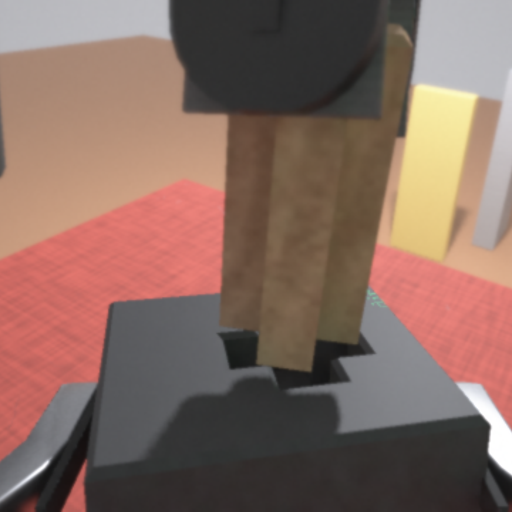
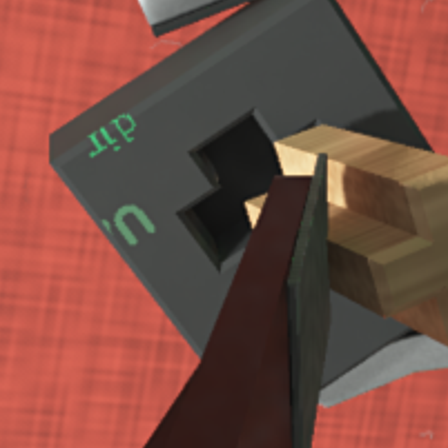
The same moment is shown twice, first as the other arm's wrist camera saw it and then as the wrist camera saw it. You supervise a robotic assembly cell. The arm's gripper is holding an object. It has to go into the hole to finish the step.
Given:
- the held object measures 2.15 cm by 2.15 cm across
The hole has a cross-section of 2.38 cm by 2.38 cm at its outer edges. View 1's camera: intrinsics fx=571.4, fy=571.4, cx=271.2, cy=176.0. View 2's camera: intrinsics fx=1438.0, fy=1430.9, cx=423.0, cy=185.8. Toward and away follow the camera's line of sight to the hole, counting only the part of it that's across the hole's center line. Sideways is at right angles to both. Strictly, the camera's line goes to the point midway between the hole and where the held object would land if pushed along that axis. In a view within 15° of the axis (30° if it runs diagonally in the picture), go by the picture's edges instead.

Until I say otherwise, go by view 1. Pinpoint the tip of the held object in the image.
[289, 323]

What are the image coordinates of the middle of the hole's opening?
[293, 343]

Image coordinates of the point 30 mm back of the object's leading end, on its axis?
[308, 155]

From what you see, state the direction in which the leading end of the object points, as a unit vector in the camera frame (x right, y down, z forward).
[-0.07, 0.89, 0.46]

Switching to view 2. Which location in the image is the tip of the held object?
[316, 200]

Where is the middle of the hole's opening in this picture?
[268, 196]

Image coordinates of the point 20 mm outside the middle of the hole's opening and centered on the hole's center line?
[288, 237]

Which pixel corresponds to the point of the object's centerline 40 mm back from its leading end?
[430, 245]

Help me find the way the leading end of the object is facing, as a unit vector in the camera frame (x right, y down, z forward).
[-0.42, -0.13, 0.90]

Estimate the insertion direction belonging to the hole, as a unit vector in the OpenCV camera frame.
[-0.24, -0.28, 0.93]

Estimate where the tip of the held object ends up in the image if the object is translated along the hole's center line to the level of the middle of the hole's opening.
[309, 187]

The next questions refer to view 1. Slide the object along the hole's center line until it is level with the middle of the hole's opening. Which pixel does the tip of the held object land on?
[288, 362]

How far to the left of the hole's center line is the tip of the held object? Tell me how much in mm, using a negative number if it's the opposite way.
0.8

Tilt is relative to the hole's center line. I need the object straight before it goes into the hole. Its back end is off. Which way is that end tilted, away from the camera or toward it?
Toward the camera.

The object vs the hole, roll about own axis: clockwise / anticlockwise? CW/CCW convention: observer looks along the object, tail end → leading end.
Clockwise

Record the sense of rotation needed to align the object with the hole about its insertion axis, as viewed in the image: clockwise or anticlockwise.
anticlockwise

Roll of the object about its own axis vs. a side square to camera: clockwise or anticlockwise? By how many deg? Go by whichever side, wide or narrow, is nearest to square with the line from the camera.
0 degrees

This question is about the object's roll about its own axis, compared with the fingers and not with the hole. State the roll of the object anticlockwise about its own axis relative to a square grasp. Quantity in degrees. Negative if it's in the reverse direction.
17

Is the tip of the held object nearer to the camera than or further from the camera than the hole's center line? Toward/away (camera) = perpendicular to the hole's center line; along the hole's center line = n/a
Nearer
